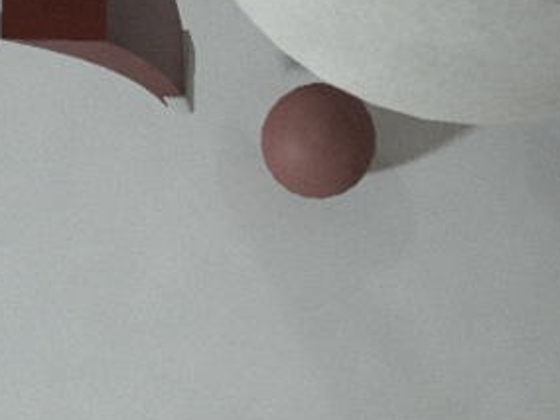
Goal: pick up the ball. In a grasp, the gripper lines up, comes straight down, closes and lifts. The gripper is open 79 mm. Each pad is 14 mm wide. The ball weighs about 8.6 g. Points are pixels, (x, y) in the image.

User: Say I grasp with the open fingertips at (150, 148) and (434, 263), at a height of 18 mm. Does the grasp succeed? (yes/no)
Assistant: no
